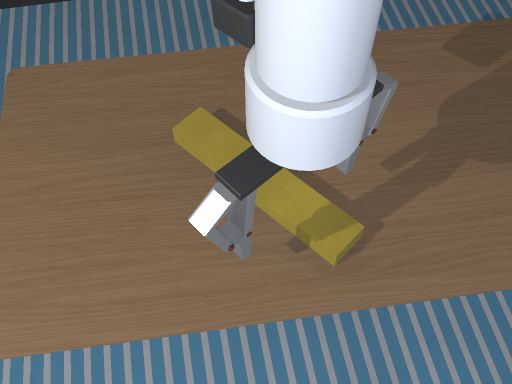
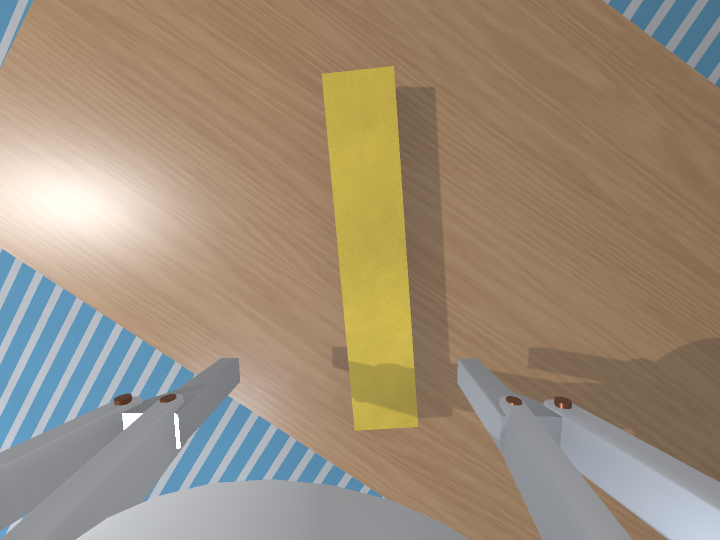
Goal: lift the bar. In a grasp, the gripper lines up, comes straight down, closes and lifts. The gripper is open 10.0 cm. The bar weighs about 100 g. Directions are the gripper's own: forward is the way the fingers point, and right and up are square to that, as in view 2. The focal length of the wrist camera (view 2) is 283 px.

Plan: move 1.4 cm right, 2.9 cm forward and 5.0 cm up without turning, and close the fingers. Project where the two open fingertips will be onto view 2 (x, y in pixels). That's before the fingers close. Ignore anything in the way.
(283, 257) and (468, 256)

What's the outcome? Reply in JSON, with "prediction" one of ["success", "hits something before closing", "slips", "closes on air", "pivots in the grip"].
{"prediction": "success"}
